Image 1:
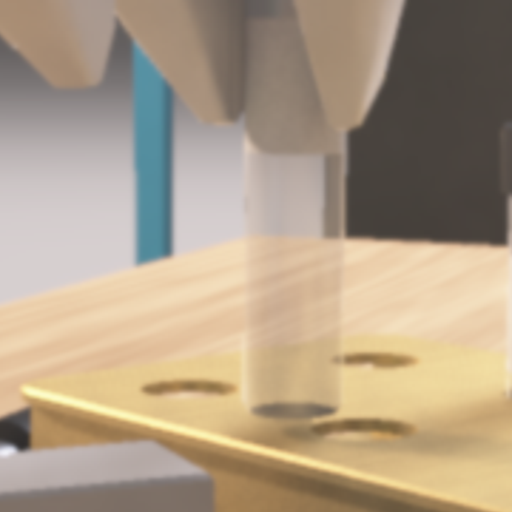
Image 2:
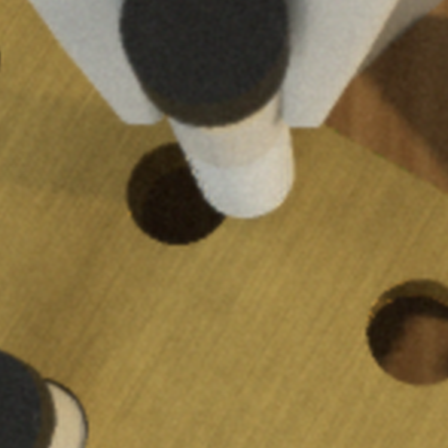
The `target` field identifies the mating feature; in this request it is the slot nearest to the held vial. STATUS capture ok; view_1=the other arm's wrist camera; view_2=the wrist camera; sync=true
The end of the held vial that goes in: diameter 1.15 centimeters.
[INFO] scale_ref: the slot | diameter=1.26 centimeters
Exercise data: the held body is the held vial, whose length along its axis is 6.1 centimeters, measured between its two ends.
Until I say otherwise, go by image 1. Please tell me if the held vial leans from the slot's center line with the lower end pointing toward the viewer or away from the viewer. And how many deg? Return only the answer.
0°

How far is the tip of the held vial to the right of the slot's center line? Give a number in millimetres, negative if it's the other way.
-8.3

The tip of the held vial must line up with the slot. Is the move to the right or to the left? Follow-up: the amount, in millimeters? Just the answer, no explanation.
8.3 mm right
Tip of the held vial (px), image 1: (293, 410)
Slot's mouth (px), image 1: (364, 429)
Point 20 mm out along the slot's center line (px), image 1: (366, 258)
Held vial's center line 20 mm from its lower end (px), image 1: (294, 239)
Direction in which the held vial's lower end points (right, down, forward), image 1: [-0.01, 0.99, 0.11]
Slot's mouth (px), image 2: (178, 193)
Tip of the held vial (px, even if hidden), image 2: (245, 171)
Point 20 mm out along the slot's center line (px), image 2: (161, 158)
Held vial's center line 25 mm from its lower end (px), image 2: (231, 123)
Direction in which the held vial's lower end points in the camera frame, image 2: [0.08, 0.16, 0.98]
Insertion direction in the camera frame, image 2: [0.08, 0.16, 0.98]
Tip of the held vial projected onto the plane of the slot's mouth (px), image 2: (246, 174)
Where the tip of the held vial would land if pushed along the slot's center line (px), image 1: (292, 428)
